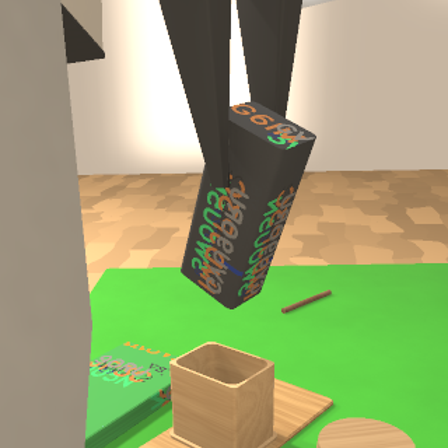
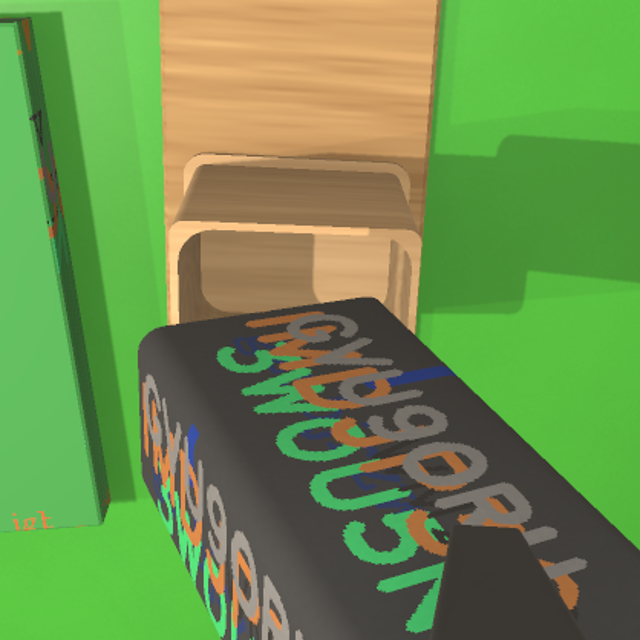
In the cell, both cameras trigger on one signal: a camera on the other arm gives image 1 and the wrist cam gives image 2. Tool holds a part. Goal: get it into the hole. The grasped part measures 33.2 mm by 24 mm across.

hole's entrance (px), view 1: (221, 362)
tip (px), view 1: (220, 280)
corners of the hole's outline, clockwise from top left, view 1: (171, 362), (210, 342), (272, 363), (234, 387)
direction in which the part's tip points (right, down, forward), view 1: [-0.19, 0.72, 0.67]
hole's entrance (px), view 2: (295, 316)
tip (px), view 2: (265, 391)
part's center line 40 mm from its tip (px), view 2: (412, 590)
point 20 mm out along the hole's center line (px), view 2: (294, 365)
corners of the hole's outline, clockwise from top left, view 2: (177, 228), (414, 237), (402, 397), (180, 392)
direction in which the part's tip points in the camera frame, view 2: [-0.48, -0.47, 0.74]
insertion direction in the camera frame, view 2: [-0.10, -0.40, 0.91]
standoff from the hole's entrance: 39.3 mm
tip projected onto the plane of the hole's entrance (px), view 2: (274, 289)
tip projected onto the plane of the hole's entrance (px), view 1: (222, 357)
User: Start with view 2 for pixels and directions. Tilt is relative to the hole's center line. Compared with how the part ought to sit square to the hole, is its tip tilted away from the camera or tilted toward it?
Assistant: Toward it
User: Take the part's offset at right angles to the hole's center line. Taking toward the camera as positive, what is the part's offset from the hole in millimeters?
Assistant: 4.7 mm
